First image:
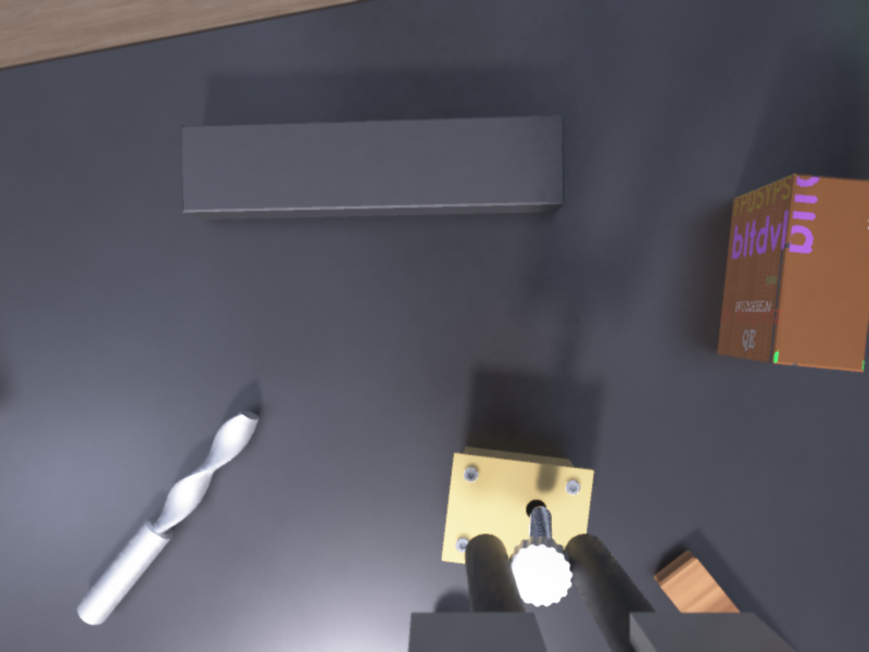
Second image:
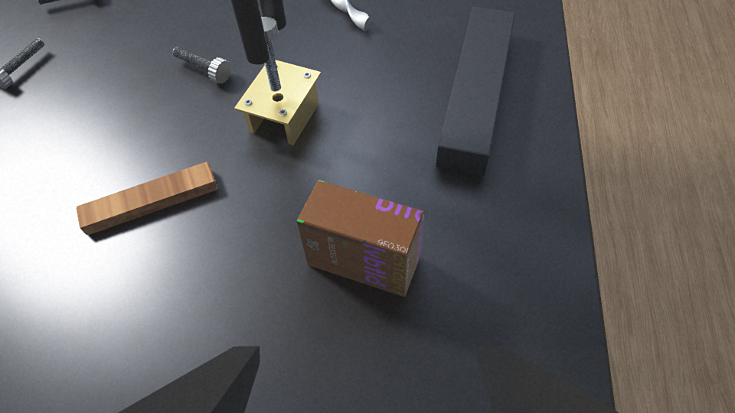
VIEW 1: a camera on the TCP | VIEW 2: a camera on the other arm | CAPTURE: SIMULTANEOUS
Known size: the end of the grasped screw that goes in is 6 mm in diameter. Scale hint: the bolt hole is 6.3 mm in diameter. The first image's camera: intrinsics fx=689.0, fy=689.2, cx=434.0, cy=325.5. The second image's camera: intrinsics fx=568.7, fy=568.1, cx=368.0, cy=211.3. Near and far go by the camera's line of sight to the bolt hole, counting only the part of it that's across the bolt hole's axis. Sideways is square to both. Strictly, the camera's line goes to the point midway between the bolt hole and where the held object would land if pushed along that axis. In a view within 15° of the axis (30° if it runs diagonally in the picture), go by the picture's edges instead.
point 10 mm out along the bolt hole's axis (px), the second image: (274, 83)
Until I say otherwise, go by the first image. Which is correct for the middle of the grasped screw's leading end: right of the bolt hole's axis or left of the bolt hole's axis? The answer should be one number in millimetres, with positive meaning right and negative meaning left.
0.6
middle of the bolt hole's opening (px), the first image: (536, 509)
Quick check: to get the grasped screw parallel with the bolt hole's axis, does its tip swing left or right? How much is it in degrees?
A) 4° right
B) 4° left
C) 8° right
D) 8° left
D
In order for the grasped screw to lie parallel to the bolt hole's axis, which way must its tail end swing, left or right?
right
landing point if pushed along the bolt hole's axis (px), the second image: (278, 98)
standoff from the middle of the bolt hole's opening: 7.1 mm
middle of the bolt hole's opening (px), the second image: (277, 97)
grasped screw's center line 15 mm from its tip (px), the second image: (270, 64)
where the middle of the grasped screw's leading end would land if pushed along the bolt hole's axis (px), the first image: (538, 508)
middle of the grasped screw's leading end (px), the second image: (275, 88)
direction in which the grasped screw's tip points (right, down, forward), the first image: [0.16, -0.09, 0.98]
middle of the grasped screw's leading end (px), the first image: (541, 516)
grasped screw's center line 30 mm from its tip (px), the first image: (539, 562)
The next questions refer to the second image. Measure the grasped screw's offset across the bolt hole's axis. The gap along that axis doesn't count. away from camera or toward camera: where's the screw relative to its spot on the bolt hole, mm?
toward camera, 0.6 mm
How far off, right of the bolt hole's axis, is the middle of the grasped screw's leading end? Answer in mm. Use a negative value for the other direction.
0.0
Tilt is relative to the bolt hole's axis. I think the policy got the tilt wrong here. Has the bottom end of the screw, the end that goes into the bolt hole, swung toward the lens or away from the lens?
toward
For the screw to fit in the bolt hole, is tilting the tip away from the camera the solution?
Yes
